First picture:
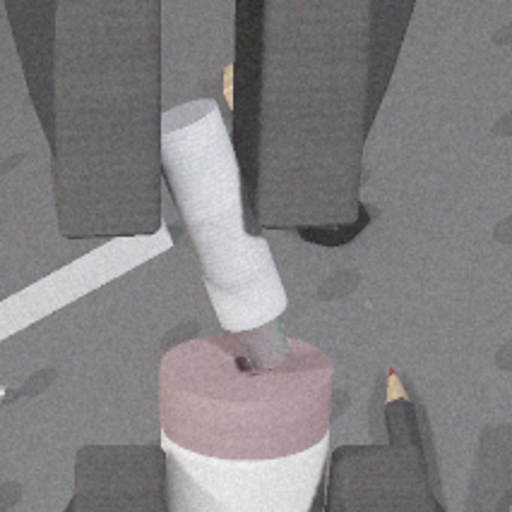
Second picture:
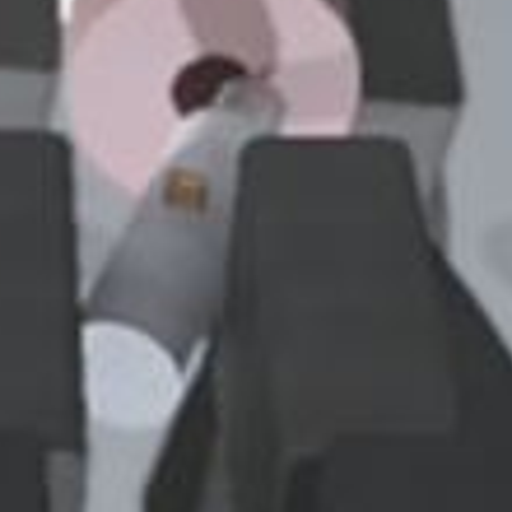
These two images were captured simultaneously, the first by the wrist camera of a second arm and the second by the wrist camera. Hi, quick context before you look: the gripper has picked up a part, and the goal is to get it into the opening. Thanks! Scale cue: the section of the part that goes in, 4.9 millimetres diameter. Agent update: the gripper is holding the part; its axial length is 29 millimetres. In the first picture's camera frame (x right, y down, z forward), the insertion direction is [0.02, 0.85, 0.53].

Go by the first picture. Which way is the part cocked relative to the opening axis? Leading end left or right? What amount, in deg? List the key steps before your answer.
Leading end at [271, 358]
20 mm back along its center line: [209, 194]
If it were straight, that would be at [278, 177]
The difference has a component of 67.8 px left
At about 9.8 px/mm, that's 67.8 / 9.8 = 6.9 mm
Its tail end leans asin(6.9 / 20) = 20° that way, so its leading end points right
=> right, 20°

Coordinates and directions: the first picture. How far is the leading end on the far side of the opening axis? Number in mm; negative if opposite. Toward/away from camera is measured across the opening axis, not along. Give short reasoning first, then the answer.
The first picture: leading end at [271, 358], opening at [246, 365]
The second picture: leading end at [254, 107], opening at [213, 91]
Let g be the gap along the axis, d the offset away from the first picture's camera, and s the offset to the right in the first picture
s ≈ 2.7 mm
In the first picture it looks 0.9 mm out along the axis: 0.91 g + 0.4 d = 0.9
In the second picture it looks 1.4 mm out along the axis: 0.57 g - 0.77 d + 0.3 s = 1.4
Solving: g = 1.0 mm, d = 0.0 mm
=> 0.0

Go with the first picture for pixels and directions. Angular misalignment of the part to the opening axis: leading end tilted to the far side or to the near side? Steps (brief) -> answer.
If it were straight, the part would be seen about 67° from end-on
It's seen about 63° from end-on
Its tail end leans 67 - 63 = 4° to the near side, so its leading end points to the far side
=> far side

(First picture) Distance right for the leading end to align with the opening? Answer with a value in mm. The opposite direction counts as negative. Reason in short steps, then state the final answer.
Leading end at [271, 358], opening at [246, 365]
Gap along the axis ≈ 1.0 mm
Pushed straight in, it lands at [271, 366]
Its miss has a component of 25.0 px right
Scale that way ≈ 9.1 px/mm
Offset = 25.0 / 9.1 = 2.7 mm
=> -2.7

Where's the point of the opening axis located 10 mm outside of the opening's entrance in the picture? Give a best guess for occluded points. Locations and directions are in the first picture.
[248, 279]

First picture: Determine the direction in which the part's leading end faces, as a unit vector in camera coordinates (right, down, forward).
[0.37, 0.76, 0.53]

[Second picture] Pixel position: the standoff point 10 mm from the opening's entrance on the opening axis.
[225, 181]

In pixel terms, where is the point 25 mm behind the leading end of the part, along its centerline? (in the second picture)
[137, 338]

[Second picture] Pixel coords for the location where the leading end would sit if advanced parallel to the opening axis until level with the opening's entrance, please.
[253, 99]
